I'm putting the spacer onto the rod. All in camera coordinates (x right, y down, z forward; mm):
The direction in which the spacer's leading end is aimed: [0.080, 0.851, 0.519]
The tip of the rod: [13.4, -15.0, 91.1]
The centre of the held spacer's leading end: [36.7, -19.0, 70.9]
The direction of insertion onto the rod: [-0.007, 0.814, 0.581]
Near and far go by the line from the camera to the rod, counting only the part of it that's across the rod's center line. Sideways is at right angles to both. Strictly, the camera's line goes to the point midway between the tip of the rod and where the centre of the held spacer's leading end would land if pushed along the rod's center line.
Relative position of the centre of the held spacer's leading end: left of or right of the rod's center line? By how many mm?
Right, 26.5 mm
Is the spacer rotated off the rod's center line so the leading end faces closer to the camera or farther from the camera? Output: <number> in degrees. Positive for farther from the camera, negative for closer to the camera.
-2
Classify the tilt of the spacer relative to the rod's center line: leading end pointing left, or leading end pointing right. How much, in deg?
Right, 6°
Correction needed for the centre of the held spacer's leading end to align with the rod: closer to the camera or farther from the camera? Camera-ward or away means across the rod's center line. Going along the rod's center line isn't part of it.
Farther
